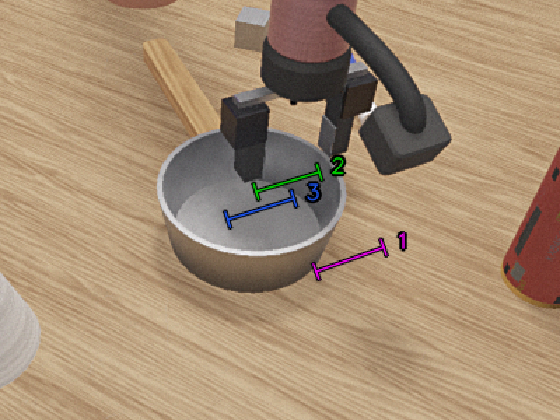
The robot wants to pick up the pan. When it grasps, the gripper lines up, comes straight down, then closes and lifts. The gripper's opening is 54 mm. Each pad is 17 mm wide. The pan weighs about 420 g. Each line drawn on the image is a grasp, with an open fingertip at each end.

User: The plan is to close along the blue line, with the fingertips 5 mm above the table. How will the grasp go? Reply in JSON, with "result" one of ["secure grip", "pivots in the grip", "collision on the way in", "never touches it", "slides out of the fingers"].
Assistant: {"result": "collision on the way in"}
